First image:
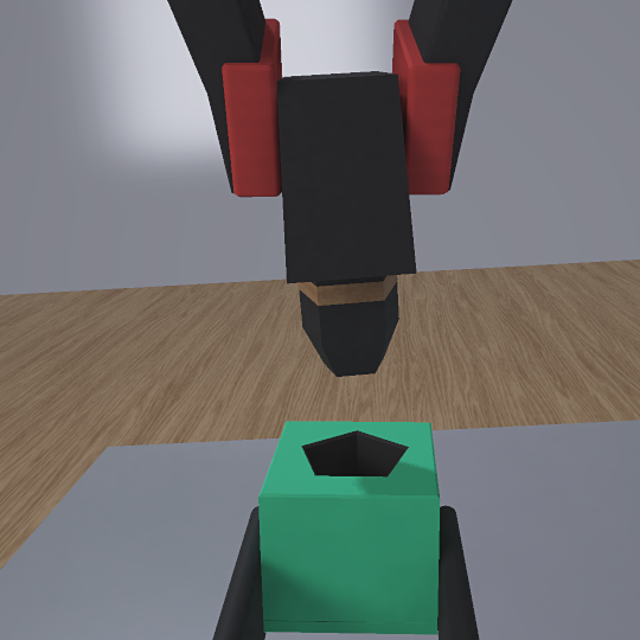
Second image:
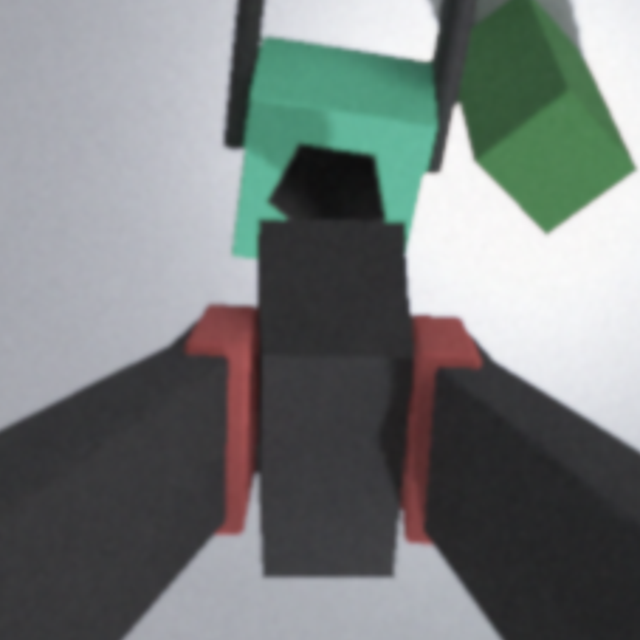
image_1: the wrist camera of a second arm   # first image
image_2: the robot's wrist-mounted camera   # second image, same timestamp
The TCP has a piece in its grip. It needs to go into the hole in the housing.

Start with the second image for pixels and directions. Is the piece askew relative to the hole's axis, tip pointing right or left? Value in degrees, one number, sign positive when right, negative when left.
-4
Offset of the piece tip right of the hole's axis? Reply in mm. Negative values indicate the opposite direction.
0
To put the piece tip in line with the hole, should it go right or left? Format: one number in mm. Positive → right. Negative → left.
0
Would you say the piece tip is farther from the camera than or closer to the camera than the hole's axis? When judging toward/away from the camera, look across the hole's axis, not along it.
Farther
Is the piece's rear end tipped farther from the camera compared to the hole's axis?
No
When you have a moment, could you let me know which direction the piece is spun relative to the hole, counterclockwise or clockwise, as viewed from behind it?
Counterclockwise
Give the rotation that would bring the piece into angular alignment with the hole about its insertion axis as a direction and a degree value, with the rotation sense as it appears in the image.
clockwise 6 deg
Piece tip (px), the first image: (354, 364)
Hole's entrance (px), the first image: (354, 454)
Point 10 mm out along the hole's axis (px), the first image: (353, 402)
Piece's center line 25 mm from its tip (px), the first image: (344, 229)
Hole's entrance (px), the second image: (329, 193)
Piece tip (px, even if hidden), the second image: (322, 265)
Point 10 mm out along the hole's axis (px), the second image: (327, 226)
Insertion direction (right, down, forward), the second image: [0.02, -0.66, 0.75]
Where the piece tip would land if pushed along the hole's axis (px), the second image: (326, 212)
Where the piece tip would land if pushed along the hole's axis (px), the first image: (355, 445)
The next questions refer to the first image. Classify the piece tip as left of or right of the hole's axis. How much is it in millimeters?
0 mm
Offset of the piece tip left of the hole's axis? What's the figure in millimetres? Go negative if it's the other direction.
0
